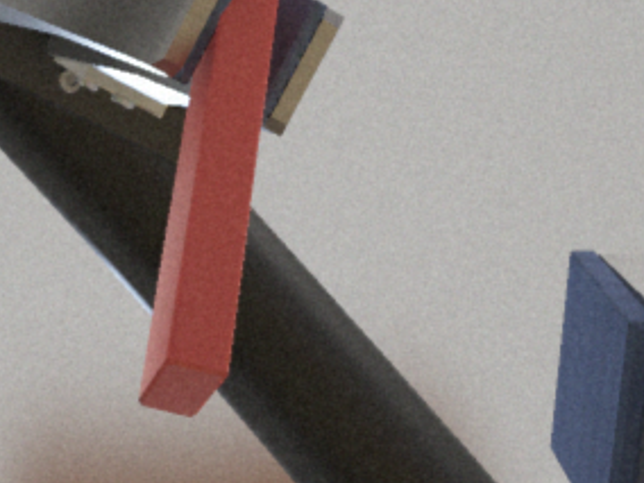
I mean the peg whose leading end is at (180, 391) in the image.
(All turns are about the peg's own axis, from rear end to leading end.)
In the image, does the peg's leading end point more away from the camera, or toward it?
Toward
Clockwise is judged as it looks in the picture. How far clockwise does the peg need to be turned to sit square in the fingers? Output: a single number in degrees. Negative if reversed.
23
